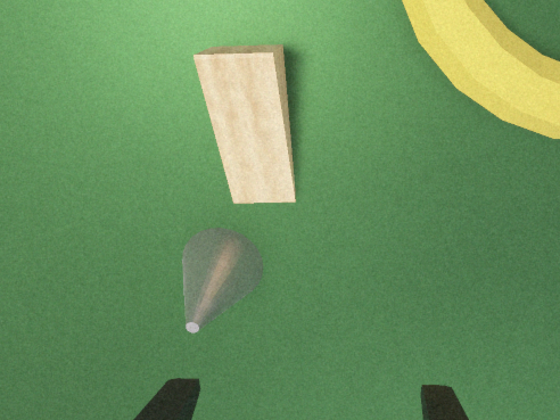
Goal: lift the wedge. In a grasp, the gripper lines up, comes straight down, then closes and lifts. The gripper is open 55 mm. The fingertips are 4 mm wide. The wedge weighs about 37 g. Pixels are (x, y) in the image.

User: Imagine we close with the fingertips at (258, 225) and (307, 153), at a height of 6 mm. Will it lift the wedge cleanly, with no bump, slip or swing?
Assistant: No.
